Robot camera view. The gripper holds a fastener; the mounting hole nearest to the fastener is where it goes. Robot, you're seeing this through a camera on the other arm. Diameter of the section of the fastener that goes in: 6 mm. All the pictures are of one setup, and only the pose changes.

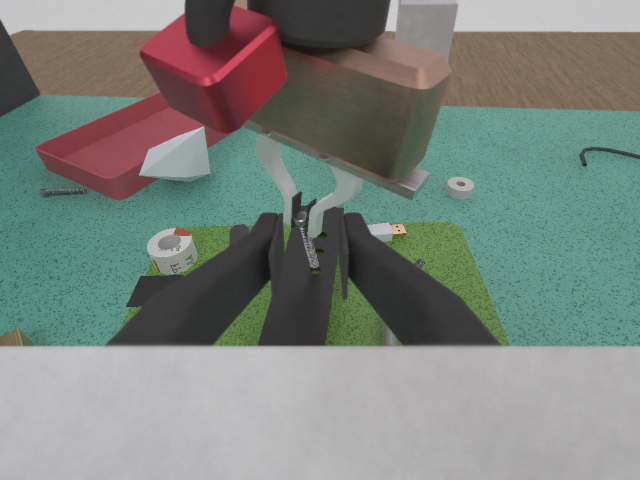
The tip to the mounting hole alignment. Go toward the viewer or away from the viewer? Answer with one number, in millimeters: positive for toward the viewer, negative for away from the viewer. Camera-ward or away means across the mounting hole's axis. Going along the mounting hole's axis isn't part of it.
+0.4
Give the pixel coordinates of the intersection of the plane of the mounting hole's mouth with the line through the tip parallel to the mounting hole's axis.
x=314, y=269
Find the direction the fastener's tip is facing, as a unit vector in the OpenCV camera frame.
[0.18, 0.72, 0.67]

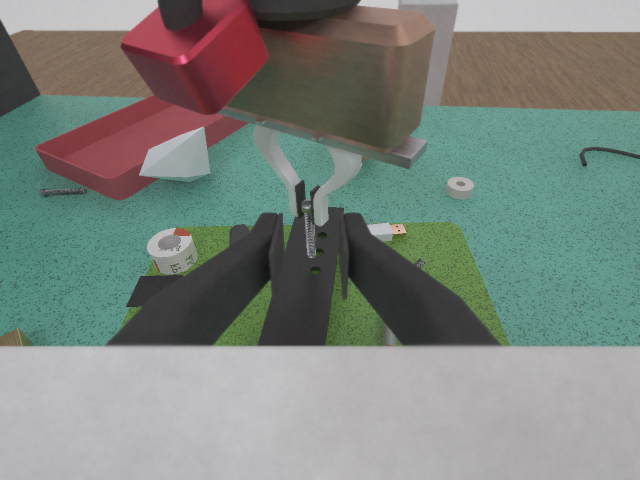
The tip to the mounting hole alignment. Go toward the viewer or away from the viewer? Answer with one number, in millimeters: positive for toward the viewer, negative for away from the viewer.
+4.2
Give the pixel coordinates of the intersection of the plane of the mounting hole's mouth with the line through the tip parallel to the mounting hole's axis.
x=312, y=265
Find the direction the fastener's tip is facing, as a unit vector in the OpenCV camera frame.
[0.03, 0.74, 0.67]

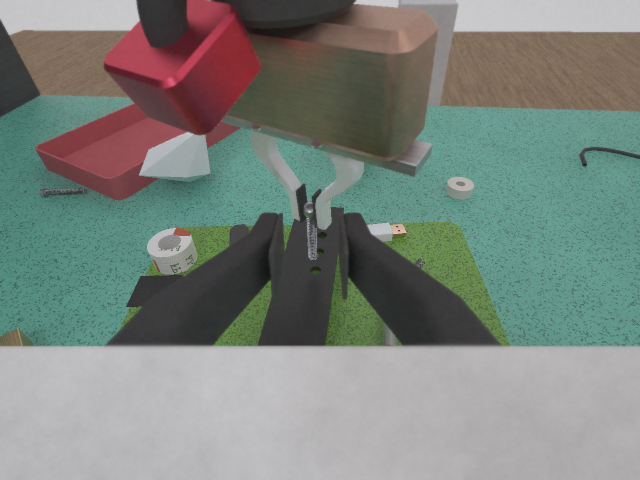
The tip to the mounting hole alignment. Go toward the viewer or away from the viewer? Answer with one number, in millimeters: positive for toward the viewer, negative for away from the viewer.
+0.3
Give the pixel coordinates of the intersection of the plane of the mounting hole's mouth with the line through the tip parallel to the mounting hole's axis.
x=313, y=270
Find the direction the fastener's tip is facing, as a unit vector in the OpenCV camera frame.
[0.01, 0.71, 0.71]
